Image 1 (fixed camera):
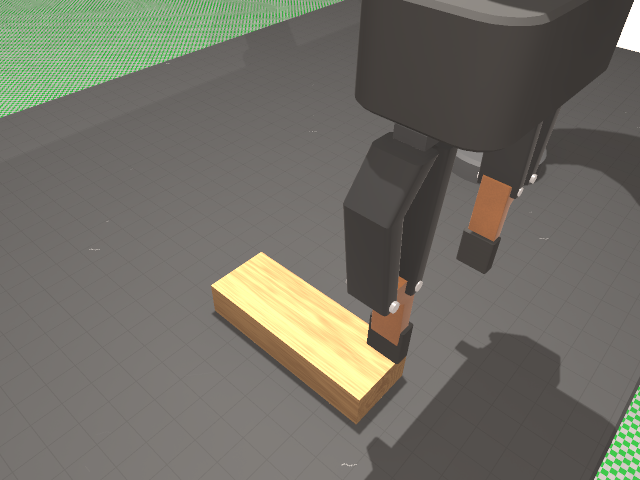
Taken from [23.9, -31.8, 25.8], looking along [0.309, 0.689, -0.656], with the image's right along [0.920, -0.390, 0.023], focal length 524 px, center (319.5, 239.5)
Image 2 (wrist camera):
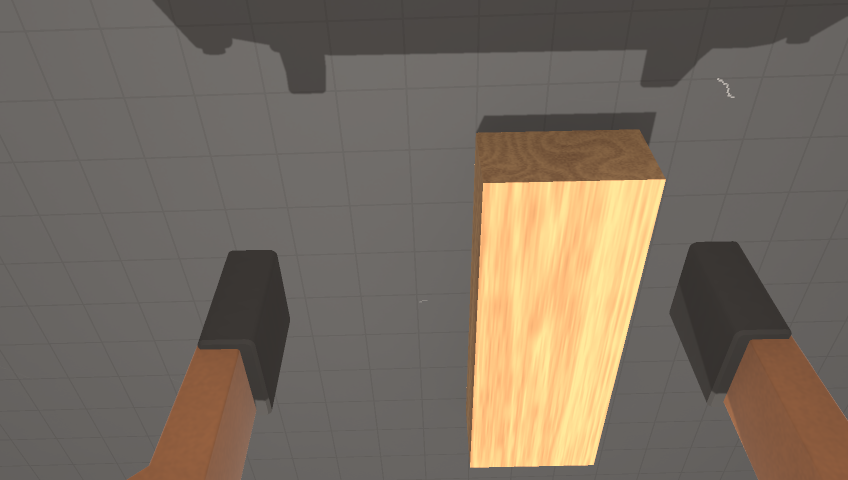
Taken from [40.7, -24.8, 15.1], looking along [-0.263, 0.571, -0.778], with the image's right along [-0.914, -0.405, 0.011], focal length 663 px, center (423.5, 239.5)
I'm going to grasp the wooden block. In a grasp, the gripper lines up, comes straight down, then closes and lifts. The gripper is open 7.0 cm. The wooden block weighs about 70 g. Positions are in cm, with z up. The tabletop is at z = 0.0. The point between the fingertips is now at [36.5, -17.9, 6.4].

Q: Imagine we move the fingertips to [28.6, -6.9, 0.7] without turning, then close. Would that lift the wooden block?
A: No.
